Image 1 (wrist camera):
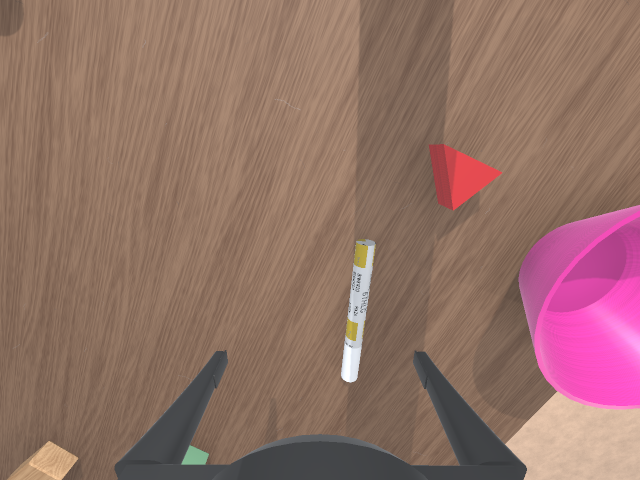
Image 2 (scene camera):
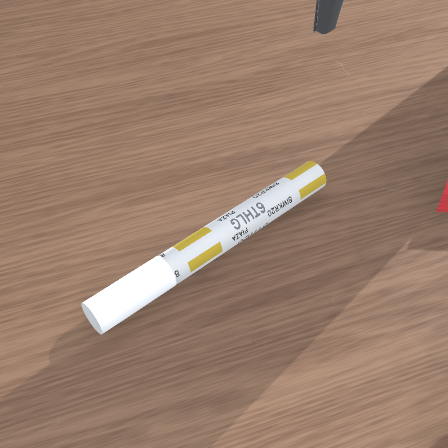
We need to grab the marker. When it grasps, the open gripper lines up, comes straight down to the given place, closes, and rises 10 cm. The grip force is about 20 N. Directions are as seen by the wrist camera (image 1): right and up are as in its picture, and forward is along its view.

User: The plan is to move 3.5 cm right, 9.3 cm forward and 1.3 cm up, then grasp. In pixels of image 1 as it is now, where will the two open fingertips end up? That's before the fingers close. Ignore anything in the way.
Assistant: (307, 291) and (415, 292)

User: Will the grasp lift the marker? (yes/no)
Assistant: no

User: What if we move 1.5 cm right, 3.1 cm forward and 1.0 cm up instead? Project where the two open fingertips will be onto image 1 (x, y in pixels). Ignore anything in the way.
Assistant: (270, 316) and (420, 316)

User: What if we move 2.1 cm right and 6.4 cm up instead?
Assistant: (270, 225) and (456, 225)
